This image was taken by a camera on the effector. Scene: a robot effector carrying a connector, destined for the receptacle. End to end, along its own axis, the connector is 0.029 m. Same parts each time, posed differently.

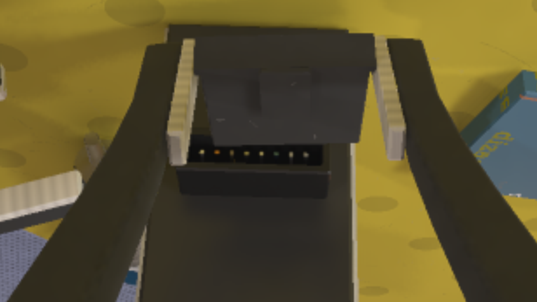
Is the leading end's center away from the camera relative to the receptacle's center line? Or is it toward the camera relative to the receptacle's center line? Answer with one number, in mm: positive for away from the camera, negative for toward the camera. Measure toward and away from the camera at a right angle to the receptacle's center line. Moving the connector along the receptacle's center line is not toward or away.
-2
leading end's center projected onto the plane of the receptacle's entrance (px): (284, 161)

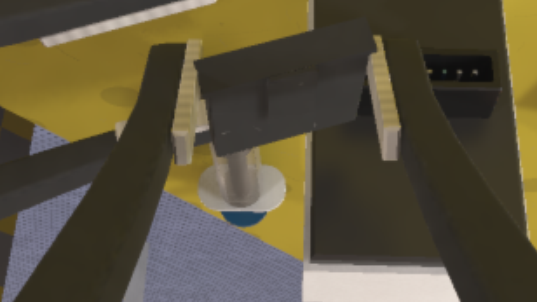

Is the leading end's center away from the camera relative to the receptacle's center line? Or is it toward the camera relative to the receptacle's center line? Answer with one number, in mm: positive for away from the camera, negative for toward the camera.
-19
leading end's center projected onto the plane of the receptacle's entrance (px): (283, 134)

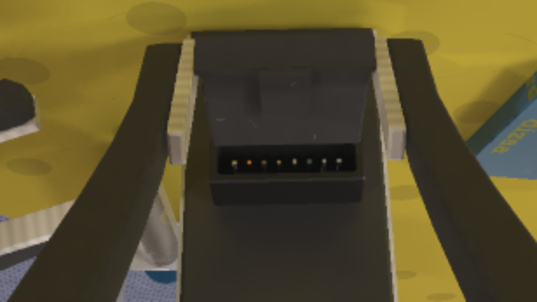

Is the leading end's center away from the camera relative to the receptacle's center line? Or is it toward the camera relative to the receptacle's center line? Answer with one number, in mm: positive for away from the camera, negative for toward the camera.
0
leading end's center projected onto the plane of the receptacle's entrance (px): (286, 158)
